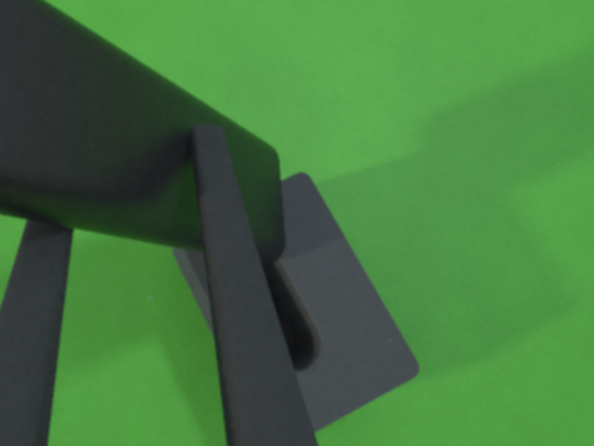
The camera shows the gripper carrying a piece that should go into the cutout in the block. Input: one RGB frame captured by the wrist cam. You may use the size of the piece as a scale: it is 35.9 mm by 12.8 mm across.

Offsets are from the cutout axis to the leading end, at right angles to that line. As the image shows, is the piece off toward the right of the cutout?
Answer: No
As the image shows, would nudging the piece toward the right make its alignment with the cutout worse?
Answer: No
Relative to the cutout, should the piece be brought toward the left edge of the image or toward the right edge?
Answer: It should be brought toward the right edge.
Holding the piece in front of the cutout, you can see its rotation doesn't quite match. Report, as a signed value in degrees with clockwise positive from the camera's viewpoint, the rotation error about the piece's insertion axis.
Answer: +26 degrees
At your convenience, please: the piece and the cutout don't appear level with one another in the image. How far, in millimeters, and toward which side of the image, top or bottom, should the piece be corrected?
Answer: Toward the bottom, 28 mm
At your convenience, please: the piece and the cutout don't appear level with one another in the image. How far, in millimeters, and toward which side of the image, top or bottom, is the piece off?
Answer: Toward the top, 28 mm
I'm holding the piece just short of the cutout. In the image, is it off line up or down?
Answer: up
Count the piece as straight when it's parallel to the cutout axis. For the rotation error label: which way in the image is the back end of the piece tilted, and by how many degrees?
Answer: Left, 31°
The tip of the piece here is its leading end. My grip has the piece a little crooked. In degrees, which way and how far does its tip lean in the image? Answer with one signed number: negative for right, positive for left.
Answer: -31°
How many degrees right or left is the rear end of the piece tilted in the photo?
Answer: 31° left.
